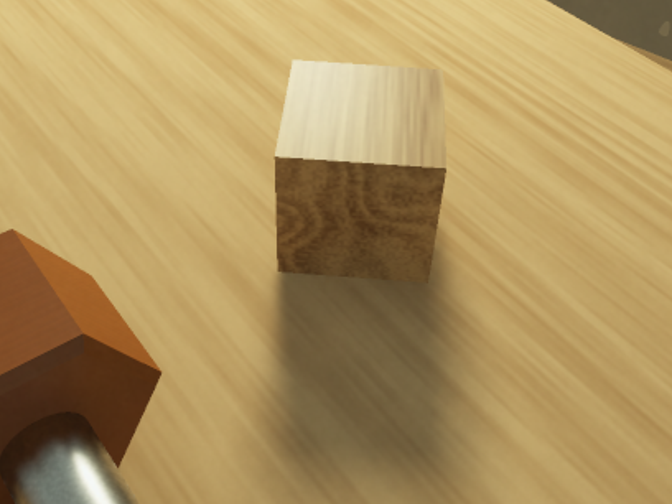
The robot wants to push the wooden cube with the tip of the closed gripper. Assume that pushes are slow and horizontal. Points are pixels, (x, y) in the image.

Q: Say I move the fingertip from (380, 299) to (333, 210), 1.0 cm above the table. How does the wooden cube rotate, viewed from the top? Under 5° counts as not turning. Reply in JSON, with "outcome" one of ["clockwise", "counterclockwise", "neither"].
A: {"outcome": "clockwise"}
